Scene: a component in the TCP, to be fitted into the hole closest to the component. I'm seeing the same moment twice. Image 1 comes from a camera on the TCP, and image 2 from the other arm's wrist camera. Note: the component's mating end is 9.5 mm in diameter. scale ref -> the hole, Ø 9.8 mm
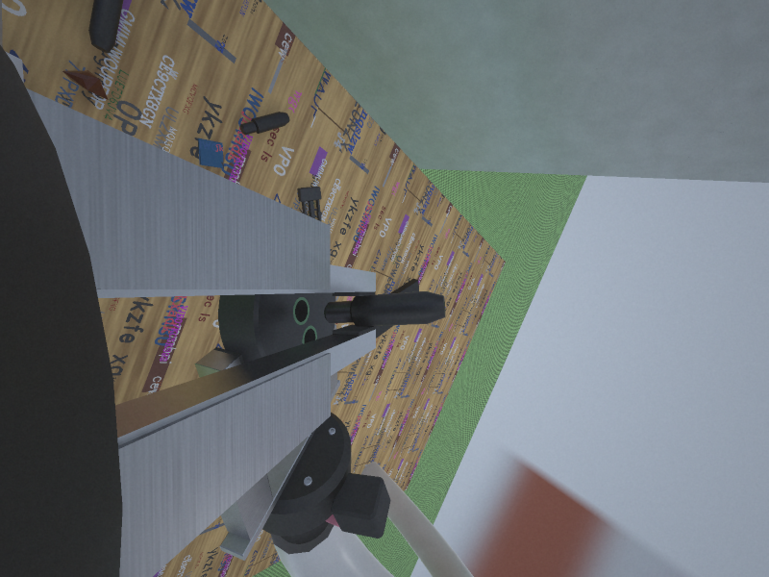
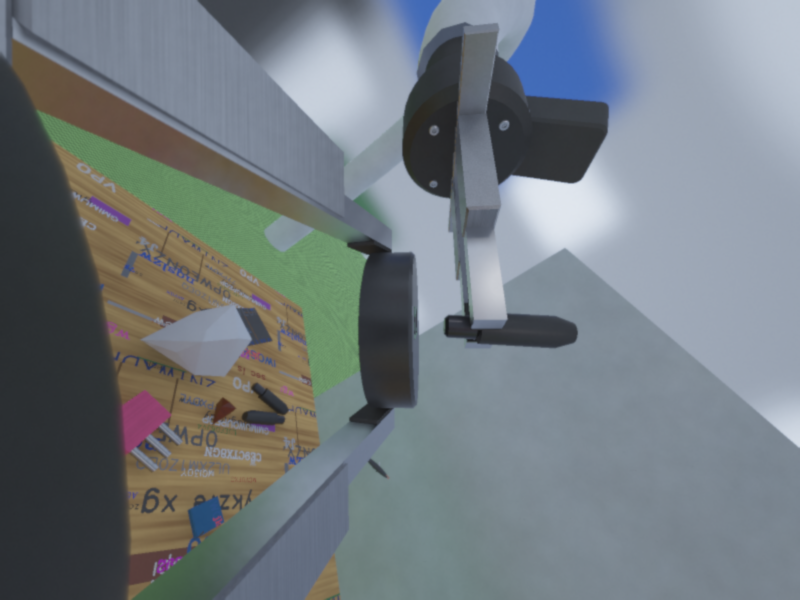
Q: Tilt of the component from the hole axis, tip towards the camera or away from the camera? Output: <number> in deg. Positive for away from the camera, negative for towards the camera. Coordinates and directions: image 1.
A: -2

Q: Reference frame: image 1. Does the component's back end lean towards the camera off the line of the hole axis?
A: No

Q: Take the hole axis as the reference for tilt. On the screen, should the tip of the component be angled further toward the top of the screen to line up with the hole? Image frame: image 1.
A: Yes

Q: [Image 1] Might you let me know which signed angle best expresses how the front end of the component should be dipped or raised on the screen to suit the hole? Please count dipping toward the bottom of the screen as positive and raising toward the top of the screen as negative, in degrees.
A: -4°

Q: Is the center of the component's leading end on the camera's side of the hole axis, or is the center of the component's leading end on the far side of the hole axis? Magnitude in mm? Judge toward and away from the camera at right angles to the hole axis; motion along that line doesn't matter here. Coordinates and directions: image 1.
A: Far side, 2.9 mm

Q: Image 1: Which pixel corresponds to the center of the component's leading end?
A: [327, 312]

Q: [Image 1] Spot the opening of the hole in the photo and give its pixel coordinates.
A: [301, 310]

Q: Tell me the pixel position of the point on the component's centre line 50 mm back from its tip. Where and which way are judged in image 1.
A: [442, 306]

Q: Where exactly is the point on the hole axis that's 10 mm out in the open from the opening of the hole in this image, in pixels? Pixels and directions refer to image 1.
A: [321, 311]

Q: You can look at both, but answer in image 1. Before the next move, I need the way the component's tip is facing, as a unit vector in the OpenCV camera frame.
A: [-0.96, 0.07, 0.26]

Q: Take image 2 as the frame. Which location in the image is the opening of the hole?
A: [416, 320]

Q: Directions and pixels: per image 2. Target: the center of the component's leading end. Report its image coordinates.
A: [444, 325]

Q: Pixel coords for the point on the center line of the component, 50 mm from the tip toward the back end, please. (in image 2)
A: [569, 332]

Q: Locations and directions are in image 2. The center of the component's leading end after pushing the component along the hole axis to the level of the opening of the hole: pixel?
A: [416, 326]

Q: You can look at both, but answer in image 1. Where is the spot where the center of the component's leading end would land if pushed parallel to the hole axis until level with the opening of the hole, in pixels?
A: [305, 312]

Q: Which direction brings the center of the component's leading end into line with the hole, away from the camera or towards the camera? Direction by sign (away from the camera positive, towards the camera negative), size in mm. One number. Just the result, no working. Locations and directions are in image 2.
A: 1.9

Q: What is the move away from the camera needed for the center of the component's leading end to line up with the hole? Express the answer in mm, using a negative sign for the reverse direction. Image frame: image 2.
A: 1.9
